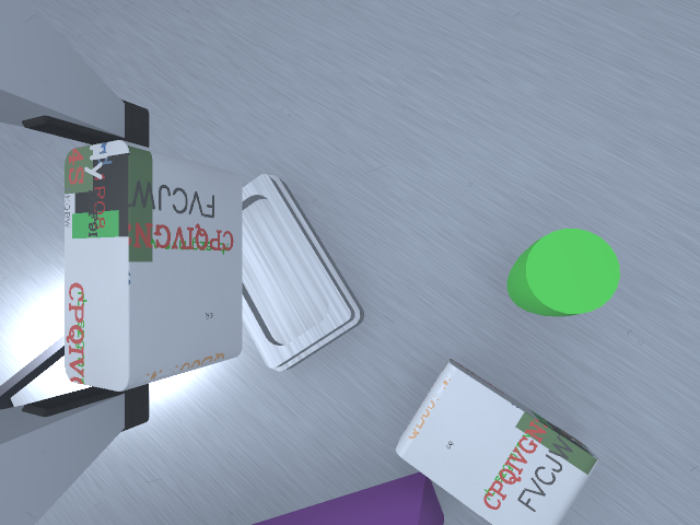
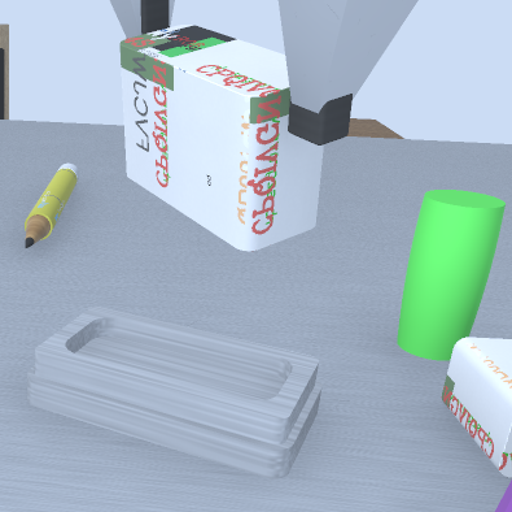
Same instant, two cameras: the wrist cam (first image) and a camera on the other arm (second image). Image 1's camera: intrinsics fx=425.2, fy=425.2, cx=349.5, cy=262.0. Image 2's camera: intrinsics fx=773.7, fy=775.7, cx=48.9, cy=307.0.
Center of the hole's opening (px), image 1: [267, 267]
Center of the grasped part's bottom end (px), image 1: [213, 264]
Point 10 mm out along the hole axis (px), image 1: [256, 264]
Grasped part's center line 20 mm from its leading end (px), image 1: [156, 265]
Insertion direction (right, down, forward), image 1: [0.23, 0.13, 0.96]
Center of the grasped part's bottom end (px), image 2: [213, 197]
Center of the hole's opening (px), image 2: [176, 354]
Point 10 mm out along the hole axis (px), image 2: [179, 322]
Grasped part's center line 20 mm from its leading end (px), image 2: [214, 123]
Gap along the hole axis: 46.2 mm
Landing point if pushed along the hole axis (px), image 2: [196, 358]
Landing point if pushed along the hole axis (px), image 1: [275, 278]
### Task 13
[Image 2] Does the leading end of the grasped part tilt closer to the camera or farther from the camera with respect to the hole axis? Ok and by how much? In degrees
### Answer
13° farther
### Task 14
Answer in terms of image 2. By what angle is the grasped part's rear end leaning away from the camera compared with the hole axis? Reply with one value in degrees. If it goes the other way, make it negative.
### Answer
-13
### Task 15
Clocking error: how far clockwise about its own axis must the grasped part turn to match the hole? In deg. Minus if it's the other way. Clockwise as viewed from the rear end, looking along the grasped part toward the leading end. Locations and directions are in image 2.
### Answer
-35
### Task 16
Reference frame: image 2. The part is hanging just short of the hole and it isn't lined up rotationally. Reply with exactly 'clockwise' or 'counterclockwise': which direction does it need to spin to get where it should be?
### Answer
counterclockwise
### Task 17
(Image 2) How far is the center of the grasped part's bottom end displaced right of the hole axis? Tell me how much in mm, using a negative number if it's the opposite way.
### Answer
5.6
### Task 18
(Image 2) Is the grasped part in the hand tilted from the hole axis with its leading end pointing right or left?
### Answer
Right
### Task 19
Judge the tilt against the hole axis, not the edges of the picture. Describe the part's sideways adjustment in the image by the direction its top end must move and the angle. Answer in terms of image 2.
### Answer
Right, 5°
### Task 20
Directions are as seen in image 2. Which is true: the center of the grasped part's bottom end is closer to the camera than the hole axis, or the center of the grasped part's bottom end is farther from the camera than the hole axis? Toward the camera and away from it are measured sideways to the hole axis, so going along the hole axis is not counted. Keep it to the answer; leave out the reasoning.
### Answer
Closer
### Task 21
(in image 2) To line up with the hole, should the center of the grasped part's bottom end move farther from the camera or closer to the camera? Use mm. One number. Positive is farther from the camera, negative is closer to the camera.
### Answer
1.3
